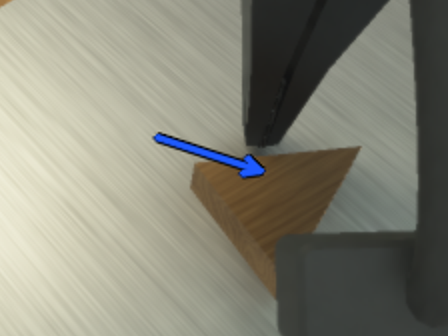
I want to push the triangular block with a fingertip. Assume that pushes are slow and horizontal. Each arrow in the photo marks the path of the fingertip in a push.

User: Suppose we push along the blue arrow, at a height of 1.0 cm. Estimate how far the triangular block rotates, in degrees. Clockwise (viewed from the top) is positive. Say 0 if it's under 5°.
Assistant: 0
